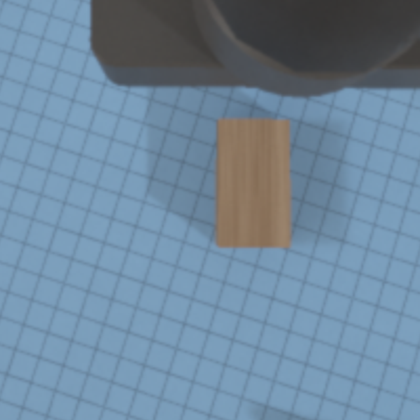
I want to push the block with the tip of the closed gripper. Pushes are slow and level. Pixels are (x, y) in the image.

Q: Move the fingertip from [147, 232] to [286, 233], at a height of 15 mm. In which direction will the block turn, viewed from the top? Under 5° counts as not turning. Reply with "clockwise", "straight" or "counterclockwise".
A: counterclockwise
